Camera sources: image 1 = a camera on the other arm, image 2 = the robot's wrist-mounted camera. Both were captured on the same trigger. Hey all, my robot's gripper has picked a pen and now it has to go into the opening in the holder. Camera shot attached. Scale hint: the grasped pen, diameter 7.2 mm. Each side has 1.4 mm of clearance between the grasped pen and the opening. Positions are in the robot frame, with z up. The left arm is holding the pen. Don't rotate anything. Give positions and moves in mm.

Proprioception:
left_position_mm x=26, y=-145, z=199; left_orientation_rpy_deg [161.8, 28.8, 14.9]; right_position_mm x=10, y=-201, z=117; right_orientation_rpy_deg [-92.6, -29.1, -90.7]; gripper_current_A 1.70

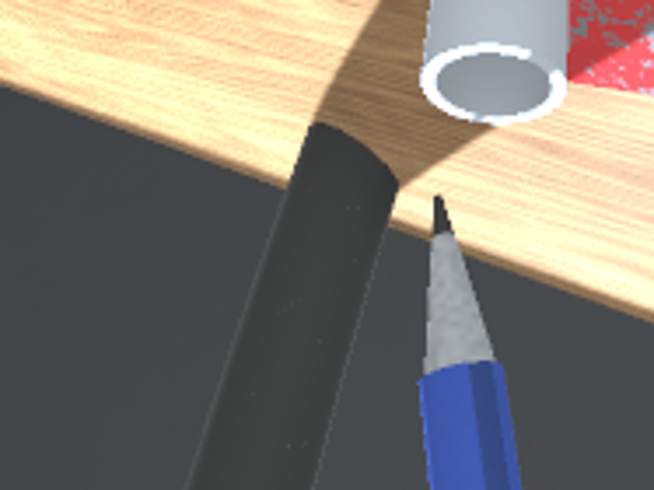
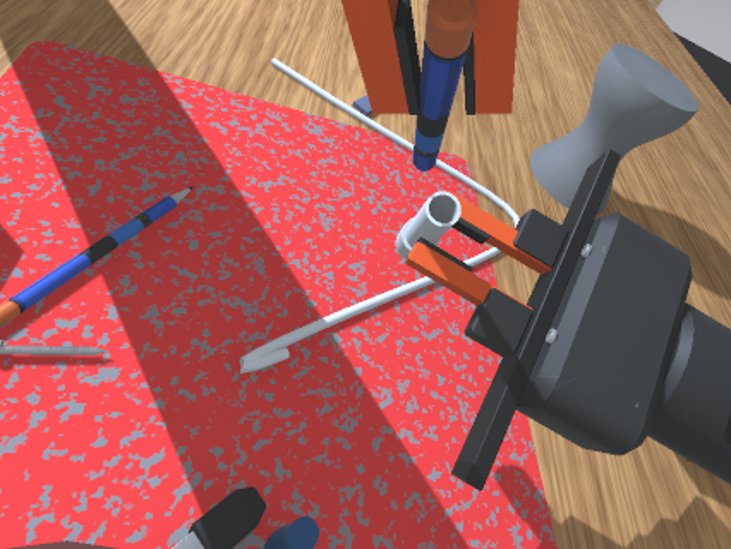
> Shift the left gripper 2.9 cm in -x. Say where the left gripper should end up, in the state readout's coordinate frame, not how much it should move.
x=-3, y=-145, z=199
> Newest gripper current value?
1.70 A
